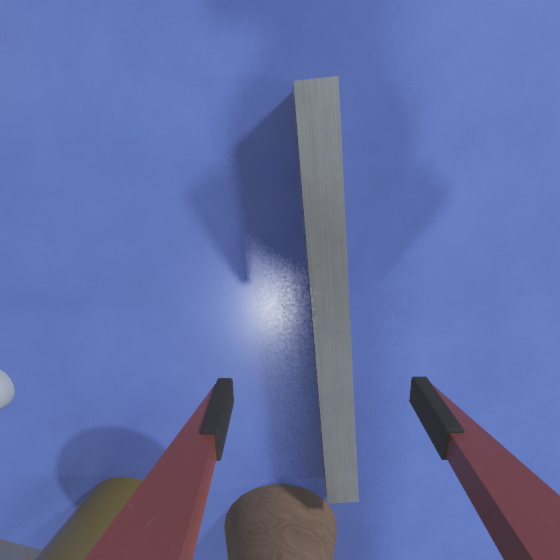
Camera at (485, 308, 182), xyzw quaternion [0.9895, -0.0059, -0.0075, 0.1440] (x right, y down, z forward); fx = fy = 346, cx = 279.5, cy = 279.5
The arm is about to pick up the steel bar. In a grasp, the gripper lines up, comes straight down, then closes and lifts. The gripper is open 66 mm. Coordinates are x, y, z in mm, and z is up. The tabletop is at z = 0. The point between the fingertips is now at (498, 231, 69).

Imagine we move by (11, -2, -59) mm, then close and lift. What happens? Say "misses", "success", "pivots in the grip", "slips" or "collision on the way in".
success

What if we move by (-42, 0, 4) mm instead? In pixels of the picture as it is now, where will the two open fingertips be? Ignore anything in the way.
(118, 396) and (297, 395)

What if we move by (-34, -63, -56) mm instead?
(194, 427) and (307, 427)

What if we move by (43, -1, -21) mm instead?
(340, 363) and (493, 361)

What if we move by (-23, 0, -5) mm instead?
(177, 383) and (346, 381)
